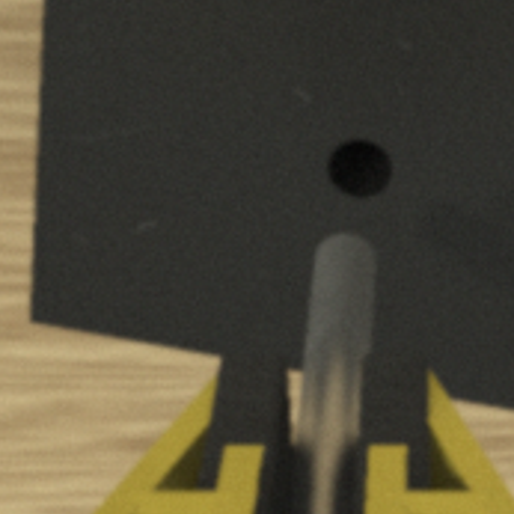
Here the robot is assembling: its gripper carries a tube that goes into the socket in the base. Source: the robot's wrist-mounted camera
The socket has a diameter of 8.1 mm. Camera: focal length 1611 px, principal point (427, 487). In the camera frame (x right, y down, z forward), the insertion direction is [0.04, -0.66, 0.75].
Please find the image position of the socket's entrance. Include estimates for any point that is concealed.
(360, 169)
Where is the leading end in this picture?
(345, 260)
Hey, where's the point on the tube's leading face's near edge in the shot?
(349, 234)
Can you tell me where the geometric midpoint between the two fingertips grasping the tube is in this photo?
(328, 434)
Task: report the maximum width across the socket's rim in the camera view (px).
66 px
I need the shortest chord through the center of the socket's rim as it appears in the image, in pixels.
57 px
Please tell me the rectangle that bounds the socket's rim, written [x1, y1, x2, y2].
[327, 140, 392, 197]
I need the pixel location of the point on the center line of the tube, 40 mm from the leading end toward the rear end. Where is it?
(326, 480)
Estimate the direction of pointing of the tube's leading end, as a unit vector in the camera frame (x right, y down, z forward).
[0.01, -0.63, 0.78]
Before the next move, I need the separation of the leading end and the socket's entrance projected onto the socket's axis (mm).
21 mm
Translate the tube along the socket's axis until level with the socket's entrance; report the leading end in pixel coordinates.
(359, 164)
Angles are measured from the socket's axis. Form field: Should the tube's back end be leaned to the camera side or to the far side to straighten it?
The back end should be leaned 3° to the far side.
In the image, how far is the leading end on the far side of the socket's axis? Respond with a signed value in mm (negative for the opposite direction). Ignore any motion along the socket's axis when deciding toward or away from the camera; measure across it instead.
-1
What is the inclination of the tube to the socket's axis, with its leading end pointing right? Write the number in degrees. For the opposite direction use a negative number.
-2
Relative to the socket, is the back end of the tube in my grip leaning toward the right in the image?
Yes
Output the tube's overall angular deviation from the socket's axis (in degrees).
3 degrees
